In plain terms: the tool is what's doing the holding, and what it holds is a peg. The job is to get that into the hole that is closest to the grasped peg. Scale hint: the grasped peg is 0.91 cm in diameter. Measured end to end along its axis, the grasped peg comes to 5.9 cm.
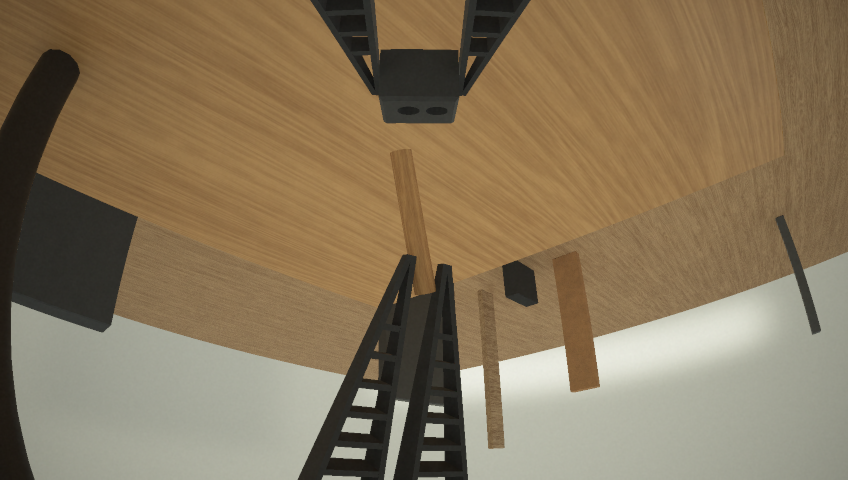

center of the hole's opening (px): (408, 110)
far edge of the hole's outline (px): (408, 114)
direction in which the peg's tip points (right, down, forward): [-0.17, -0.98, -0.03]
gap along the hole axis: 0.0176 m
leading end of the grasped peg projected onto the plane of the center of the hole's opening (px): (401, 111)
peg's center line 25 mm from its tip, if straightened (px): (399, 211)
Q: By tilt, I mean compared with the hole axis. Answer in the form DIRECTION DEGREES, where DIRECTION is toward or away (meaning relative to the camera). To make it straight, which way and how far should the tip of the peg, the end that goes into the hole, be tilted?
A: away 7
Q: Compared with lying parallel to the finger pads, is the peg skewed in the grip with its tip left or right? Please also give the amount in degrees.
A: 24° left
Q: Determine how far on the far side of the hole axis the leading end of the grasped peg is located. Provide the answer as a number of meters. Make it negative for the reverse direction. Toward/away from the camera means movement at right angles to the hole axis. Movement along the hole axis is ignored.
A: 0.0012
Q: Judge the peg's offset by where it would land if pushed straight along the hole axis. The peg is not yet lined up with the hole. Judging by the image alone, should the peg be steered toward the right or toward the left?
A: Toward the right
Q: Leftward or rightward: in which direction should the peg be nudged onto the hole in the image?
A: Rightward
